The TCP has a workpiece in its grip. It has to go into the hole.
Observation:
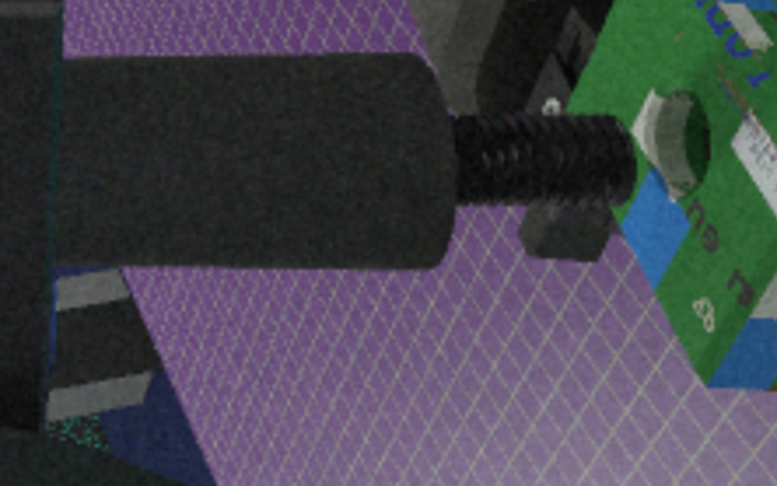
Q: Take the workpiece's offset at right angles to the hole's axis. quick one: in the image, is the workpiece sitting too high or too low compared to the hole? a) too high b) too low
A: b
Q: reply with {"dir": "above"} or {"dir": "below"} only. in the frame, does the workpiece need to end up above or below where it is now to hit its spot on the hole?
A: {"dir": "above"}
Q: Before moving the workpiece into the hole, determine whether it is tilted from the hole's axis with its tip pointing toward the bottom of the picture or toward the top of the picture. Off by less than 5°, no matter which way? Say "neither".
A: neither
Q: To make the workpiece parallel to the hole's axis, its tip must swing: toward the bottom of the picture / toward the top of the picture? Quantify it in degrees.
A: Down, 3.8°
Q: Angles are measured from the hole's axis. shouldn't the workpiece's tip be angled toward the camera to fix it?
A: no
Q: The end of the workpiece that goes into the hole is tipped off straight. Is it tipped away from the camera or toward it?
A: toward
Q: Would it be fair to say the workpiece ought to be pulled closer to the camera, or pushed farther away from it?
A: pulled
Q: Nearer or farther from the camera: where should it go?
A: nearer
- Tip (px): (614, 159)
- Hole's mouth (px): (676, 139)
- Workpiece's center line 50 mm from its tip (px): (143, 159)
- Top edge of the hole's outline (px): (674, 88)
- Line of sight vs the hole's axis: 59.8°
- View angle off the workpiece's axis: 63.8°
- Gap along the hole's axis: 5.3 mm
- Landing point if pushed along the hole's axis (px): (664, 163)
